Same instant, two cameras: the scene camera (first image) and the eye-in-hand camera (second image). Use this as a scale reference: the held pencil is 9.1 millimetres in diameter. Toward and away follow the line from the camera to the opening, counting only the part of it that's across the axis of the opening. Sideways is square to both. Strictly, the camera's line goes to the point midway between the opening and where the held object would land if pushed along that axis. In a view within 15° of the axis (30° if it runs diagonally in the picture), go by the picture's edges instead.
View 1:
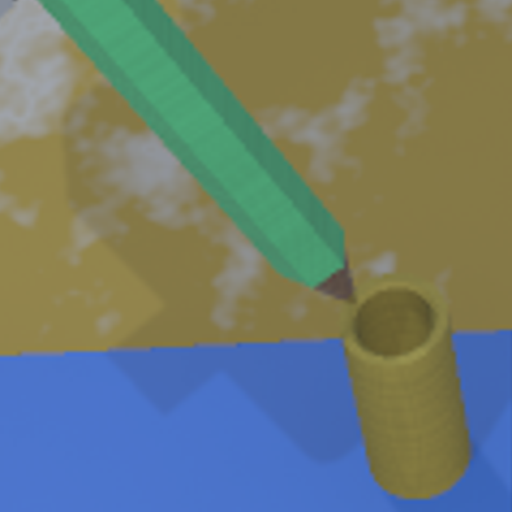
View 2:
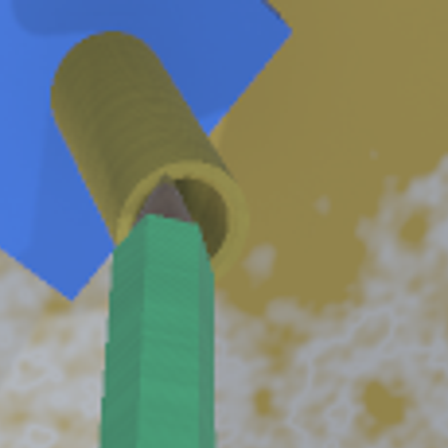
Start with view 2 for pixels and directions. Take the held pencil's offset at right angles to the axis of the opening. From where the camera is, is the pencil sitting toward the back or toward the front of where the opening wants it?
front

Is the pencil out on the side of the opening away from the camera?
No

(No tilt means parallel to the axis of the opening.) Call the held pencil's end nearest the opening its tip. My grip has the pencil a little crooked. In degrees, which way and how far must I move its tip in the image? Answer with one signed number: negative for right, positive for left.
13°

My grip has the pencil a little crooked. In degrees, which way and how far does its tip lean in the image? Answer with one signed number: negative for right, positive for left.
-13°
